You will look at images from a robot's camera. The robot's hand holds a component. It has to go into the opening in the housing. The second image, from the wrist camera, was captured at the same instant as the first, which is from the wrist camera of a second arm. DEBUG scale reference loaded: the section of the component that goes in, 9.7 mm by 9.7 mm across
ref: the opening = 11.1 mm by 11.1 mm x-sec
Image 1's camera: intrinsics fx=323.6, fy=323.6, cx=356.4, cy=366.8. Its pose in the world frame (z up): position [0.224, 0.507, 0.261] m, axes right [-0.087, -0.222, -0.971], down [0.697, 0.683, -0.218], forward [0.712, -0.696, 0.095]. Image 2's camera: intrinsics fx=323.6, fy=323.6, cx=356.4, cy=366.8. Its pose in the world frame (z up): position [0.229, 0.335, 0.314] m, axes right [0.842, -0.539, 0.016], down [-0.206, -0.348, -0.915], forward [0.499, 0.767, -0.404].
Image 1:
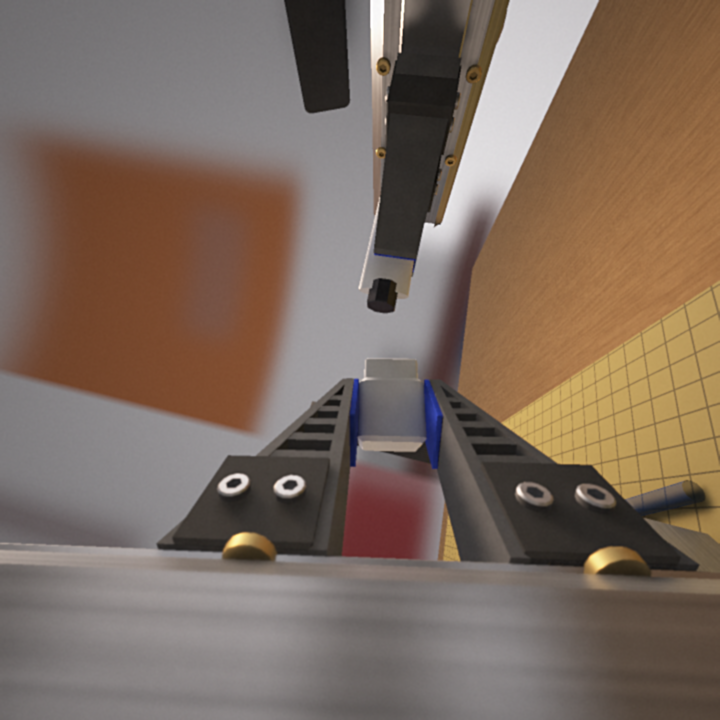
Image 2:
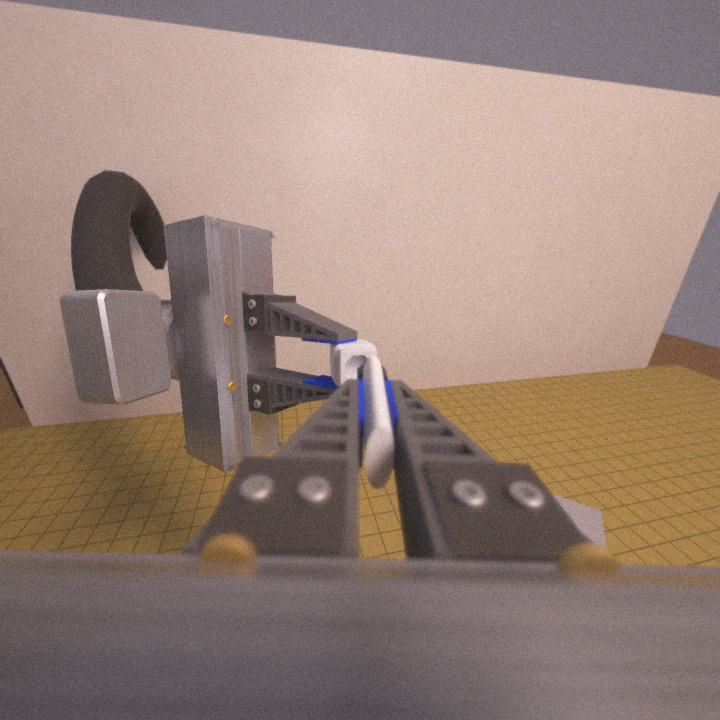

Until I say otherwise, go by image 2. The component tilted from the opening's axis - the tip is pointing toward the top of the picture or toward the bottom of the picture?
Up

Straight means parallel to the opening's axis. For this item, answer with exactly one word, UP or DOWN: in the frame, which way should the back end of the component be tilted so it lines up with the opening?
UP

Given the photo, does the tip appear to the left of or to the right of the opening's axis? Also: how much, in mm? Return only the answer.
0 mm

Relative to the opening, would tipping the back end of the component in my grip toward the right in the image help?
Yes

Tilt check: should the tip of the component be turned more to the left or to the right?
left

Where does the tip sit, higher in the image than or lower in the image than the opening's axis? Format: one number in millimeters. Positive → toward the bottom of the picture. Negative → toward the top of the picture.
-3

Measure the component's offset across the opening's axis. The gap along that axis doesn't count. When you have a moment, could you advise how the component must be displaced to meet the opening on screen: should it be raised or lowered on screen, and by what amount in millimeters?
Lowered, 3 mm
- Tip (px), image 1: [380, 307]
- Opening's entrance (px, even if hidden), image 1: [389, 368]
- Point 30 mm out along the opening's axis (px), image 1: [388, 288]
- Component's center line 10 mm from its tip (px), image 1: [385, 280]
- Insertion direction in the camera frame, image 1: [-0.03, 0.92, -0.39]
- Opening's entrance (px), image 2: [358, 368]
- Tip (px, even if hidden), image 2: [371, 374]
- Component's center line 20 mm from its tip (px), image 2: [373, 401]
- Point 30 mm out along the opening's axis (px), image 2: [376, 388]
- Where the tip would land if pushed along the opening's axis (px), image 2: [358, 361]
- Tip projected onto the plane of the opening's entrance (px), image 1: [380, 368]
